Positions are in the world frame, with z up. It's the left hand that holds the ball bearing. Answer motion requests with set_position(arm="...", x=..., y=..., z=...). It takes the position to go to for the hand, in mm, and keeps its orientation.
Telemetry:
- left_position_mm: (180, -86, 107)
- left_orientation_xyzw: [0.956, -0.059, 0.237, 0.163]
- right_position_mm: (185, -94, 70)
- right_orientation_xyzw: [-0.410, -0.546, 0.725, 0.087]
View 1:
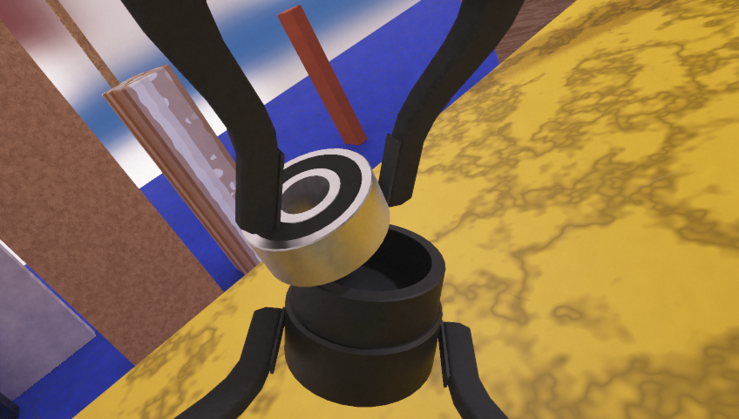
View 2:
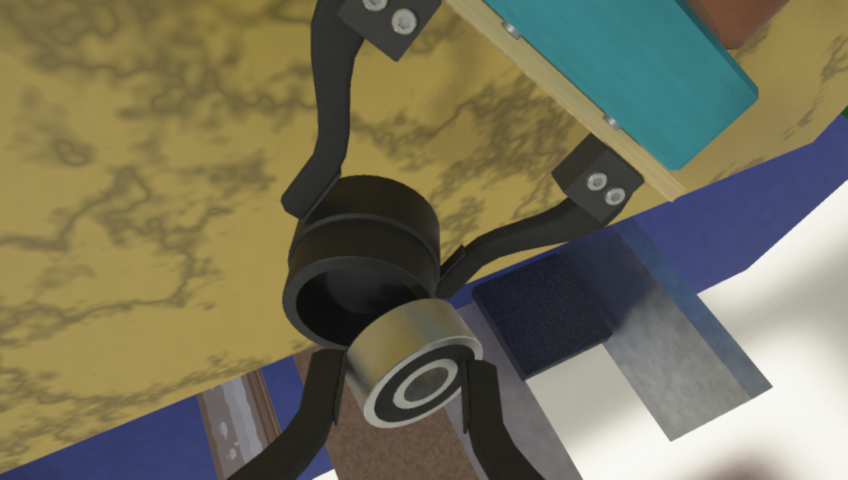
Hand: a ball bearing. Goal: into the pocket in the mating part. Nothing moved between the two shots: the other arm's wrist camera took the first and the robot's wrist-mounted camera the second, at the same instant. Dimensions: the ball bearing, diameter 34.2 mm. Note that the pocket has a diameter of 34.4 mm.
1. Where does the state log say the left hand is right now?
(180, -86, 107)
